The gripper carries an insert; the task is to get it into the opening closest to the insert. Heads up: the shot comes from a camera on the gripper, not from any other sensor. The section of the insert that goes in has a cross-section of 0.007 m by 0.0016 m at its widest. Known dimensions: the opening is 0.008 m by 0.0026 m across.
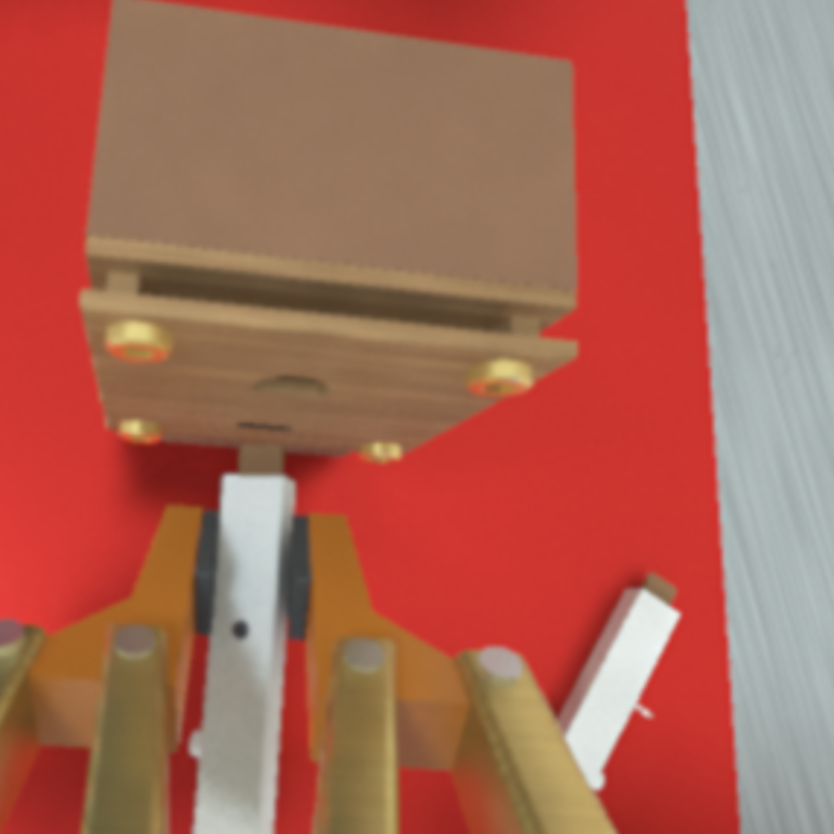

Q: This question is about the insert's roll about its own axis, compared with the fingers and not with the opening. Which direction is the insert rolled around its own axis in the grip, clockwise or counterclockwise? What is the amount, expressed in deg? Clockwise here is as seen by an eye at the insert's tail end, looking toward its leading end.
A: Unclear from this view: probably between 13 degrees counterclockwise and 43 degrees counterclockwise. I'd look again from closer, or from another side.
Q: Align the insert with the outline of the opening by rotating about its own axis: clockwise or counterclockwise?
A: clockwise
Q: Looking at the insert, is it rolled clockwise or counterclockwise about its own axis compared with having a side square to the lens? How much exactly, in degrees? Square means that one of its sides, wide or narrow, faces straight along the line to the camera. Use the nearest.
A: Hard to tell from this view: probably between 4 degrees clockwise and 26 degrees counterclockwise. A closer look or another angle would help.
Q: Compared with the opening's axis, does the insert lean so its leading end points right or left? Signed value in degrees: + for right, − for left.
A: 1
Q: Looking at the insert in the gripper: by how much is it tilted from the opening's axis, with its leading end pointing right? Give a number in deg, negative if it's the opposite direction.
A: 1
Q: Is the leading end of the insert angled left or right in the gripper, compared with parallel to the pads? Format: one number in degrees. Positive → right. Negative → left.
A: 1
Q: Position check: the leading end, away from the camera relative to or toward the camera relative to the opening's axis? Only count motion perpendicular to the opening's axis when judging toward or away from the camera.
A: away
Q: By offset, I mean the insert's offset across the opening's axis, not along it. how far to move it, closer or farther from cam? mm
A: closer, 4.8 mm
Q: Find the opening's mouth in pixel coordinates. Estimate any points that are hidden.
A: [264, 426]
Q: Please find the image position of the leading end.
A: [262, 445]
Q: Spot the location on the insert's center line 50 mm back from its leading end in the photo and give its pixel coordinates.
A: [236, 796]
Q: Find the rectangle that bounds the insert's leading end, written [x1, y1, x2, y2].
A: [239, 443, 285, 446]
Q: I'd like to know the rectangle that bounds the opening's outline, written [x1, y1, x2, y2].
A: [237, 423, 291, 430]
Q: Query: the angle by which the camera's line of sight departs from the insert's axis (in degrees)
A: 78 degrees
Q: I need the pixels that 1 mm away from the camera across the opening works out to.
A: 1.6
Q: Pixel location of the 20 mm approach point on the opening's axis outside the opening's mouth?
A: [256, 564]
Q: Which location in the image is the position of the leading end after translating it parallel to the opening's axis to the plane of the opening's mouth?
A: [262, 434]
